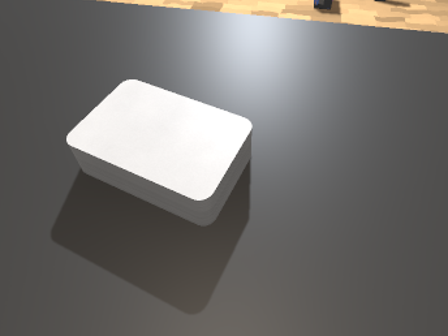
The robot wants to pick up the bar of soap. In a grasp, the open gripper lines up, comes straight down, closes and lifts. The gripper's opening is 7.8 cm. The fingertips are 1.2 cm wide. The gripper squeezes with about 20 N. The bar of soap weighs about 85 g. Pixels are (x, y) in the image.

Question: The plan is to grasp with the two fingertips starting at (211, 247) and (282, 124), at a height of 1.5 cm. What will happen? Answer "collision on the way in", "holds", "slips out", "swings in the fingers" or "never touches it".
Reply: never touches it
